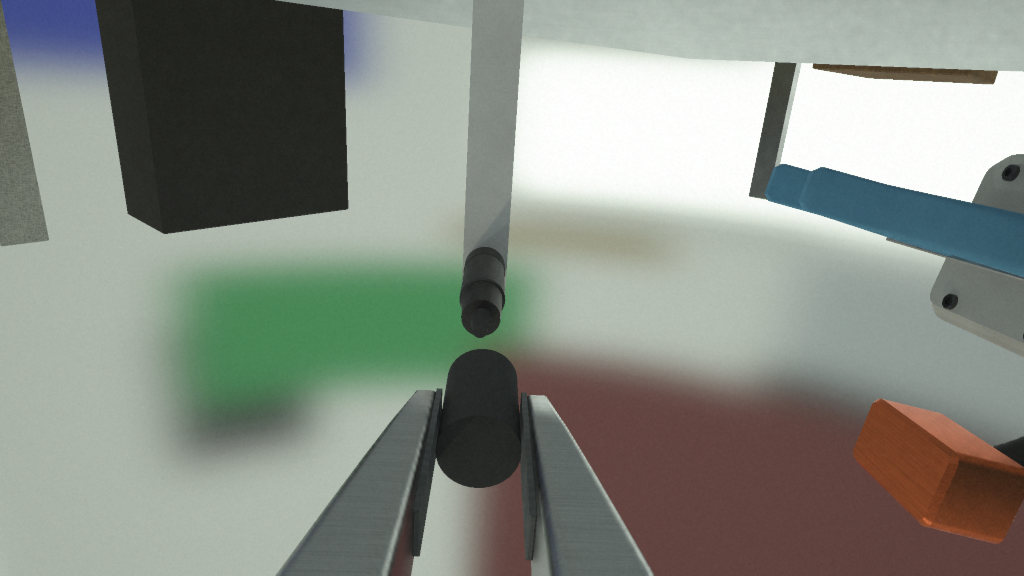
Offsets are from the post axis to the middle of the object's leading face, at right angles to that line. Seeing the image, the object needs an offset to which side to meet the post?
The left
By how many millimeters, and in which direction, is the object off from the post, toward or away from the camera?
0.9 mm away from the camera
